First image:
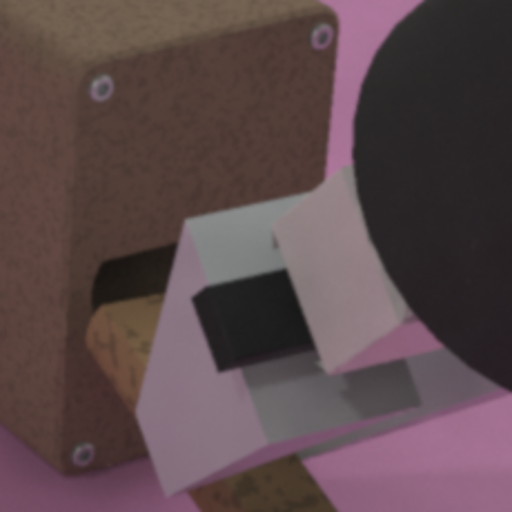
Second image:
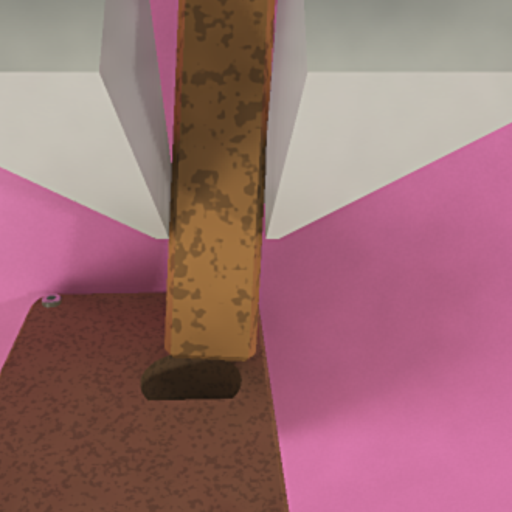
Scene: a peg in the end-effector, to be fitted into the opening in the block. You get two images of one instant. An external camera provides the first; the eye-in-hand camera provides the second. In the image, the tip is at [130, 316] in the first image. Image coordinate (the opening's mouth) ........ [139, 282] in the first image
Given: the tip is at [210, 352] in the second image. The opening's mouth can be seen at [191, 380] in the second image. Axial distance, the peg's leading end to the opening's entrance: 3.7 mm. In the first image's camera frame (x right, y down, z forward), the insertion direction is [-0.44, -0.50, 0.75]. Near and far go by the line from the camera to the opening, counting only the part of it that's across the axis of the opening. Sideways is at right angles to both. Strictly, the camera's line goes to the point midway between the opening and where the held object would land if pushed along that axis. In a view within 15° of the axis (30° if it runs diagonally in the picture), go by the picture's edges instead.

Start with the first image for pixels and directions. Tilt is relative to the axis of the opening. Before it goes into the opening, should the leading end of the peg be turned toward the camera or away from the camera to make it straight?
away

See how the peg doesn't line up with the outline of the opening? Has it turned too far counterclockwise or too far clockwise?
clockwise

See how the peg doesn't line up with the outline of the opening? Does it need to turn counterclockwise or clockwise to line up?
counterclockwise

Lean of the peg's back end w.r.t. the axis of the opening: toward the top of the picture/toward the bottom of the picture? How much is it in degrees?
14° down

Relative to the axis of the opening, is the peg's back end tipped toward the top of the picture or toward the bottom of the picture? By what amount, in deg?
14° down
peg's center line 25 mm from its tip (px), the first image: [193, 404]
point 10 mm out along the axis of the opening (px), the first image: [169, 303]
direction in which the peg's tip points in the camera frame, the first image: [-0.38, -0.72, 0.58]
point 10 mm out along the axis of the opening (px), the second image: [190, 340]
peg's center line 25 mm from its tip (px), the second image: [215, 238]
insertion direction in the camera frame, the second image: [0.00, 0.93, 0.37]
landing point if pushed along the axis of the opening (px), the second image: [210, 367]
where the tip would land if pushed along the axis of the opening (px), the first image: [120, 308]

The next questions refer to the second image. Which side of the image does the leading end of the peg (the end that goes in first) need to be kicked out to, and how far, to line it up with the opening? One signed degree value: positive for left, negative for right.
-4°

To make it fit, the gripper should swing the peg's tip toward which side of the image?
Right
